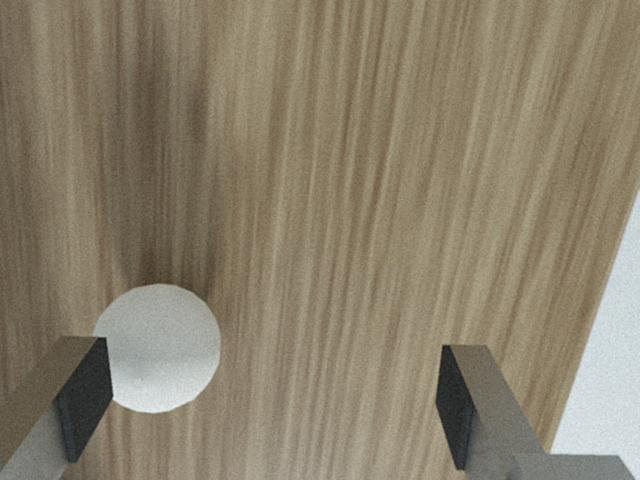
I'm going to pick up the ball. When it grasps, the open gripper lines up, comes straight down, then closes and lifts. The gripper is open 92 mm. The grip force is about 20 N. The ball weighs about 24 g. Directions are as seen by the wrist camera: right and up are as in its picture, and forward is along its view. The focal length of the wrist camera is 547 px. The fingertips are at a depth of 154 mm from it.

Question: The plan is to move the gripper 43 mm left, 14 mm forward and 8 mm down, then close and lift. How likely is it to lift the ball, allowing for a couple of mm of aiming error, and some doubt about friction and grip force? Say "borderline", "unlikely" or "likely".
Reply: unlikely

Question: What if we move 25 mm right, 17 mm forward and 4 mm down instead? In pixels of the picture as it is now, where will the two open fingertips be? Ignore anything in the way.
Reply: [211, 368] and [506, 374]

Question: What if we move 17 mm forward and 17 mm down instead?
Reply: [131, 407] and [426, 413]
